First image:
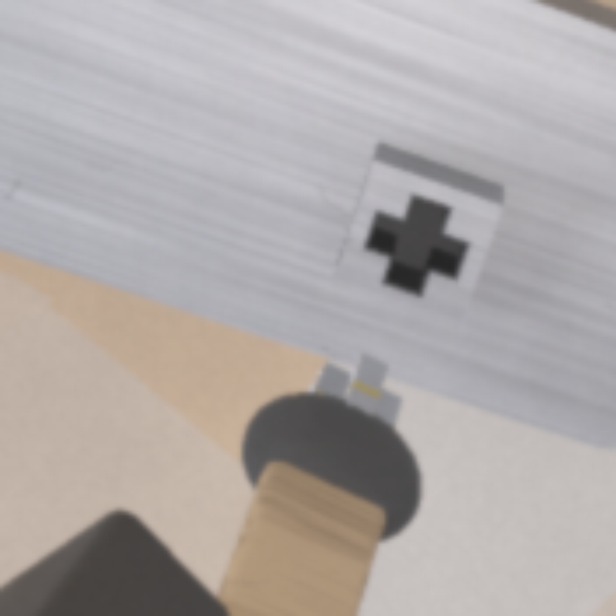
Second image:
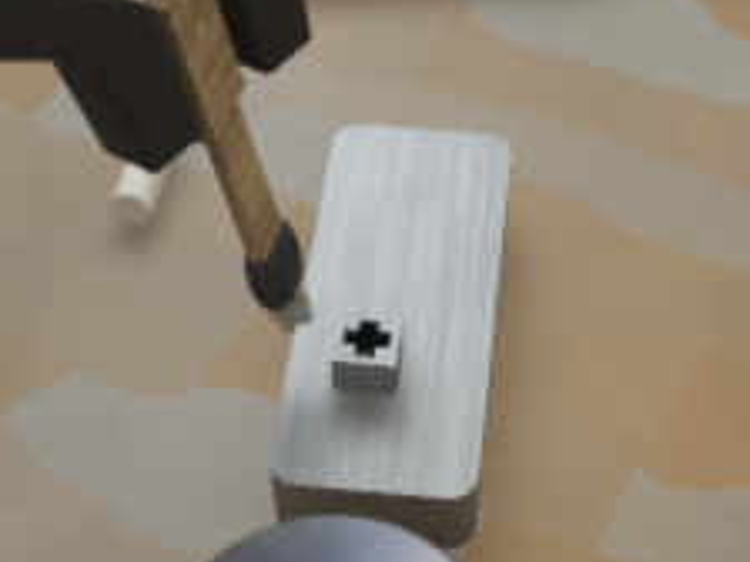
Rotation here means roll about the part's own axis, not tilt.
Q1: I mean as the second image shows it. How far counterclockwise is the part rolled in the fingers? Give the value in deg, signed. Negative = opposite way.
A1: 25
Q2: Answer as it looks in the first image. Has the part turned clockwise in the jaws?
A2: No
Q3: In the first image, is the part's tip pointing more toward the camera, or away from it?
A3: Away
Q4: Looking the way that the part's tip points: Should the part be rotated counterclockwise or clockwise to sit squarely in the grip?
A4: Clockwise
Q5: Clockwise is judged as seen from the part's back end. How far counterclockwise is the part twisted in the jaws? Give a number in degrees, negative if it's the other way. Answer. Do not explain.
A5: 25
